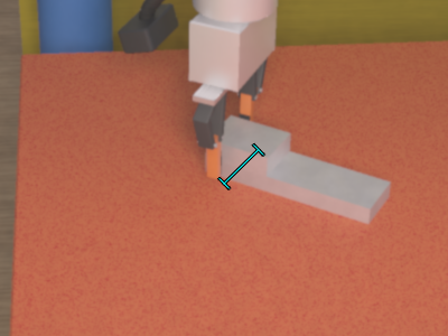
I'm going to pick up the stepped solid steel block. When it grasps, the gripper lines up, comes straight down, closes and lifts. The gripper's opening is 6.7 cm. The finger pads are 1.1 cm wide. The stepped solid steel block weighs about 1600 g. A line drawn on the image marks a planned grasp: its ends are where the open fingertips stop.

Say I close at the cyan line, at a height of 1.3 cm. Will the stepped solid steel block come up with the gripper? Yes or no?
No
